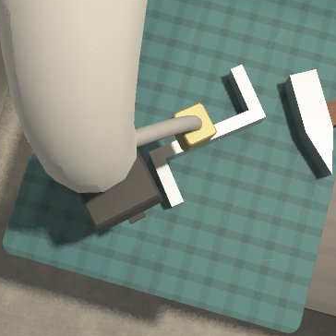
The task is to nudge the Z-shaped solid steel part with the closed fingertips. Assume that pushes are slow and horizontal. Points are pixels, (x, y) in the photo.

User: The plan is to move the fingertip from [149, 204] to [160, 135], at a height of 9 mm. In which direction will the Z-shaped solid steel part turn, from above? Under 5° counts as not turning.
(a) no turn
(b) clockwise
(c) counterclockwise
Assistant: b
